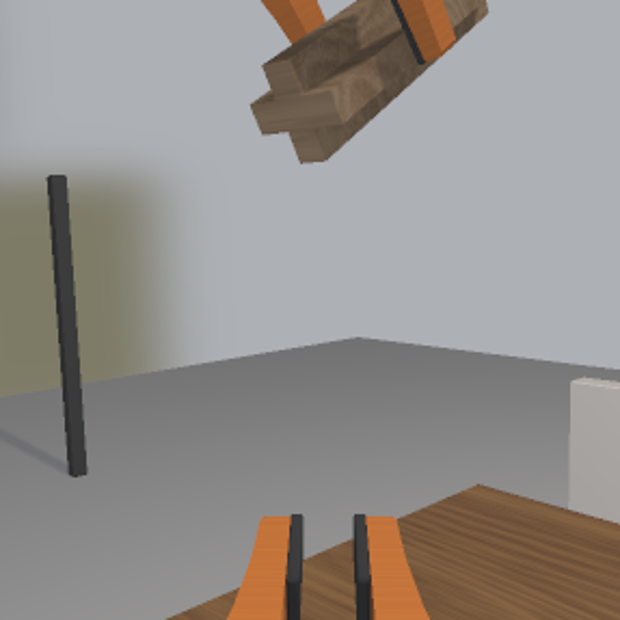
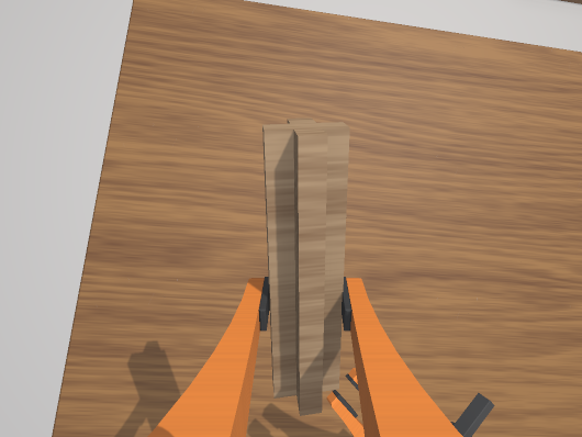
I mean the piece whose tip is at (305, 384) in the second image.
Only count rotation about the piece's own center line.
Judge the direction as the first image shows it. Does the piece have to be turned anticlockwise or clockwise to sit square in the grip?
Anticlockwise

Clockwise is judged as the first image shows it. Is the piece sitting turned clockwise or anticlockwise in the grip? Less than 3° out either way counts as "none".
Clockwise

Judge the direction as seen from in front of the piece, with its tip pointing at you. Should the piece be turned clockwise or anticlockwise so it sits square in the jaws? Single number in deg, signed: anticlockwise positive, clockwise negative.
9

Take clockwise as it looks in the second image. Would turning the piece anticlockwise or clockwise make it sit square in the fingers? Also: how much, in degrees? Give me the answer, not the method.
9° clockwise
